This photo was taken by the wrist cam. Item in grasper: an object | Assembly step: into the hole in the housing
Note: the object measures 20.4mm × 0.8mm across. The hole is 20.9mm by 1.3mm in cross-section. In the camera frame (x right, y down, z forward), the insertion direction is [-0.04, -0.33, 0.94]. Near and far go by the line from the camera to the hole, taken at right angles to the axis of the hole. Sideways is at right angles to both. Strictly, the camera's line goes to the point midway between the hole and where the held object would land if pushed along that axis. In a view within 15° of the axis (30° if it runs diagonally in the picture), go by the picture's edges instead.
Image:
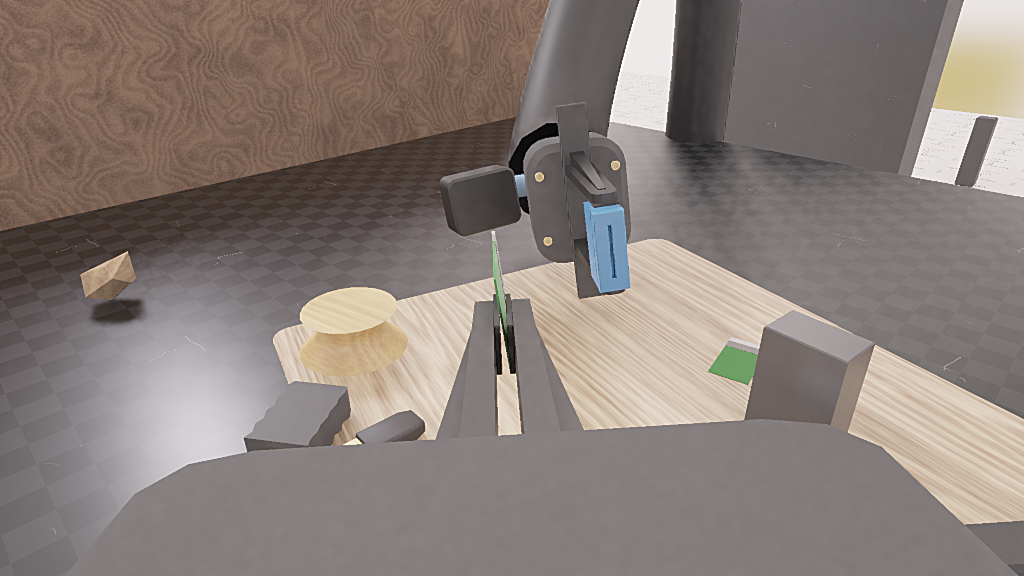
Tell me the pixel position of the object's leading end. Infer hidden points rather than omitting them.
(499, 268)
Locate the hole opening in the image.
(612, 252)
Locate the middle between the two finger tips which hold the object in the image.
(503, 315)
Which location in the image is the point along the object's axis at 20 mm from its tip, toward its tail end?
(501, 294)
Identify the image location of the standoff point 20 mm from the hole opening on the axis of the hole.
(623, 267)
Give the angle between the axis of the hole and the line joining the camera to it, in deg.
19
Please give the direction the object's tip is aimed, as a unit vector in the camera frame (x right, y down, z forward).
[-0.04, -0.33, 0.94]
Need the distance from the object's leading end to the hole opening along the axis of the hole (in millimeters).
68.8
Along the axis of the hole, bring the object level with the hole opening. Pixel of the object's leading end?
(496, 212)
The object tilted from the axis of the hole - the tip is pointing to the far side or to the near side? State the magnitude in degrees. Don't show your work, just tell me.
0°
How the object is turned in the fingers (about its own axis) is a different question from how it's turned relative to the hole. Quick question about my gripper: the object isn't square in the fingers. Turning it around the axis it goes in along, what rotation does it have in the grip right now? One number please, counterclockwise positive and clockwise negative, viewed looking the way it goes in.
6°
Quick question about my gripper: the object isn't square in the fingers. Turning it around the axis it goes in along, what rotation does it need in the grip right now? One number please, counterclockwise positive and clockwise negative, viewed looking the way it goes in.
-6°
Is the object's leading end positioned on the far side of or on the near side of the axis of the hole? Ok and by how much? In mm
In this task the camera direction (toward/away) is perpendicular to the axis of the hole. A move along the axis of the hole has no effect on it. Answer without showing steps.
31.4 mm to the near side
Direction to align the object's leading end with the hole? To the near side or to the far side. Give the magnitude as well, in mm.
31.4 mm to the far side
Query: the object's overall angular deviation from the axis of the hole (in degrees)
0
